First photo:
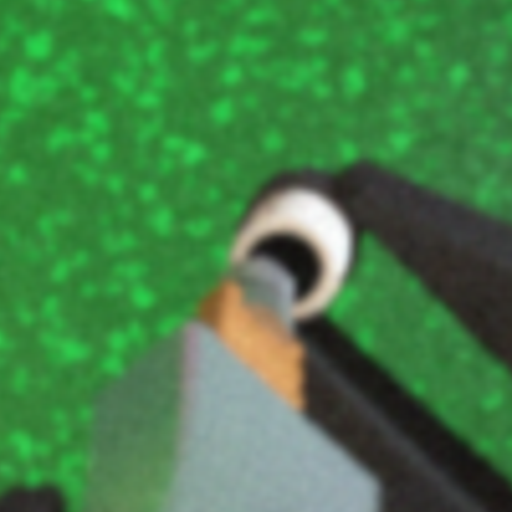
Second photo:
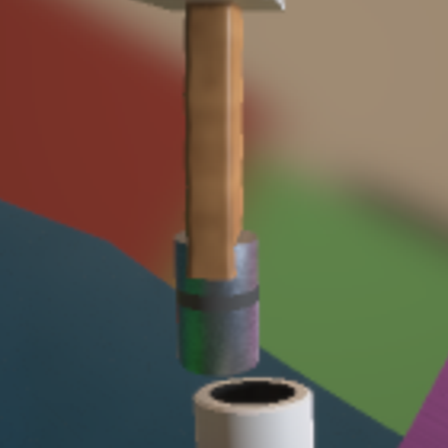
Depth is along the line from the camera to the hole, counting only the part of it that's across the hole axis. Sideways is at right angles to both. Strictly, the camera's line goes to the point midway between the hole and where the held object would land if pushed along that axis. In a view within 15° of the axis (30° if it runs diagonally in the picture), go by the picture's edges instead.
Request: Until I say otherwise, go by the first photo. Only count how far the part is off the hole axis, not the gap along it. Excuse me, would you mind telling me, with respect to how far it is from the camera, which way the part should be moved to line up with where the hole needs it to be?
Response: Nearer the camera
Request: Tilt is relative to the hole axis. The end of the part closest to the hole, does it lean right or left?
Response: It leans left.
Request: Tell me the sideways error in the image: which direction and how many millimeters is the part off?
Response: Left, 1.9 mm
